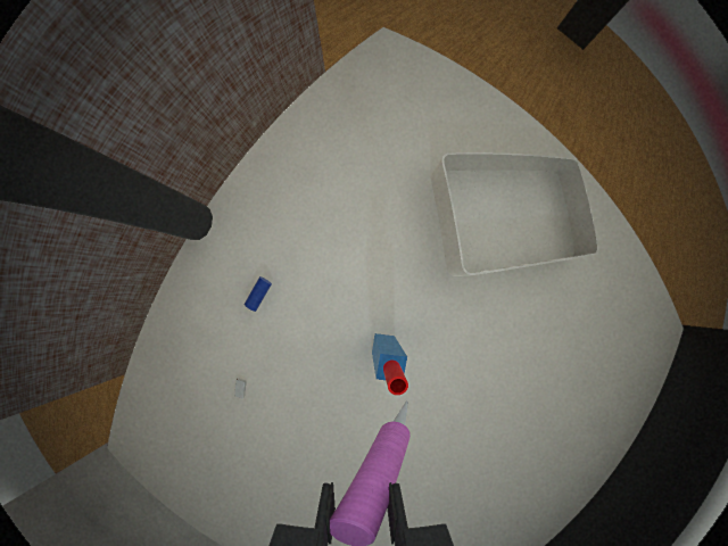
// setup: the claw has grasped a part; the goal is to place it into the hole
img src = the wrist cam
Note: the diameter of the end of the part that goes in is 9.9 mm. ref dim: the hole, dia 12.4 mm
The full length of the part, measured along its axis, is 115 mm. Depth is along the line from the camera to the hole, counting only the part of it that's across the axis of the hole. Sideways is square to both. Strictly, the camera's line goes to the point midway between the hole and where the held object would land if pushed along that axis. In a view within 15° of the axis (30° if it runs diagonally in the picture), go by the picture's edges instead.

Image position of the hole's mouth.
(398, 386)
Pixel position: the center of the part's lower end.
(406, 402)
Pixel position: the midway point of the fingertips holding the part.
(361, 496)
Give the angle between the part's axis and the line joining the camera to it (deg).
28°
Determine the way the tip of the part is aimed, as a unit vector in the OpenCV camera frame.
[0.30, 0.01, 0.95]
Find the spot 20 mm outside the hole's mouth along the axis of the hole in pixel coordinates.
(401, 396)
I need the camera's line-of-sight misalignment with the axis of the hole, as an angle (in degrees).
23°
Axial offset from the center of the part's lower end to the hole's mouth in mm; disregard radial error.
22.9 mm
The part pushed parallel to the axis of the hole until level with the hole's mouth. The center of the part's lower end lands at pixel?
(402, 390)
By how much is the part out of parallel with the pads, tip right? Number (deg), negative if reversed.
+18
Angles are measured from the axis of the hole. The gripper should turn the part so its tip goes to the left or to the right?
So the tip goes to the left.
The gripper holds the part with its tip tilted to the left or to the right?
The tip is tilted to the right.
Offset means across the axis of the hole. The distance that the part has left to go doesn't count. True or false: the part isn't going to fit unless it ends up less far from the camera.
True
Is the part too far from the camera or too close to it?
Too far from the camera, by 4.5 mm.
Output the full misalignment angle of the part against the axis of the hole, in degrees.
18°
